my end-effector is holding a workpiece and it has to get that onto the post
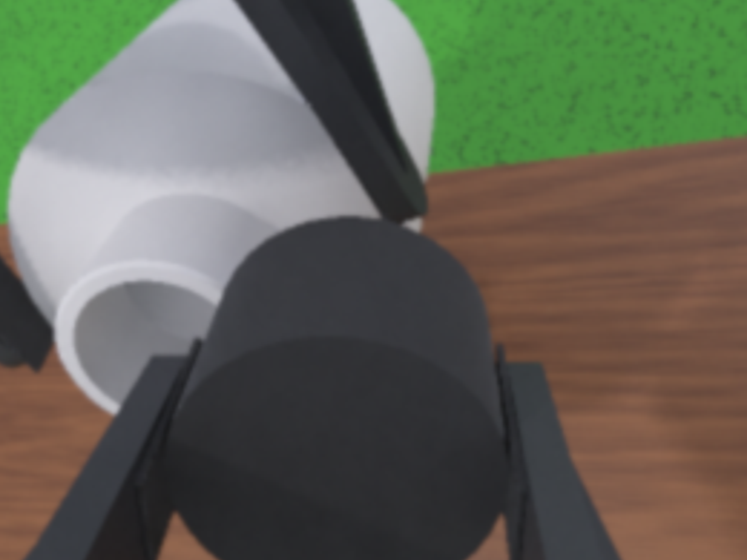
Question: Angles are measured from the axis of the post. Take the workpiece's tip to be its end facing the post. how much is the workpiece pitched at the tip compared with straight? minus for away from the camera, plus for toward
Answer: -5°
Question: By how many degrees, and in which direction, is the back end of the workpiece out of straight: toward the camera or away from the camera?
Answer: 5°, toward the camera
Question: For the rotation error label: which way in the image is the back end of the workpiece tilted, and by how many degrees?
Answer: Right, 2°
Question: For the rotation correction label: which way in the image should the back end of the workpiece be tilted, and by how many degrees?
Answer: Left, 2°
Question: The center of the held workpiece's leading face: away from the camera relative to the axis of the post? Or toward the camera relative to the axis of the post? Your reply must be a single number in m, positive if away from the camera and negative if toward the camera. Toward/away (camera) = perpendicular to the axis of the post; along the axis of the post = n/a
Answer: -0.017
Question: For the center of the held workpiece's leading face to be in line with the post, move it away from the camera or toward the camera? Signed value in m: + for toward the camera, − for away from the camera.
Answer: -0.017
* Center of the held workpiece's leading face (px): (353, 335)
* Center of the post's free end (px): (161, 354)
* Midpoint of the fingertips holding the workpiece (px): (349, 378)
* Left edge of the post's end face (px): (59, 320)
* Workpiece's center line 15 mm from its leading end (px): (344, 407)
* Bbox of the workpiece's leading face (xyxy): [218, 215, 489, 441]
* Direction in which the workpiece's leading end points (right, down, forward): [0.02, -0.38, 0.92]
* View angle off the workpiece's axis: 36°
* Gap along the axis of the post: 0.002 m
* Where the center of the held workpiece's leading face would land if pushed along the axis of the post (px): (355, 326)
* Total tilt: 5°
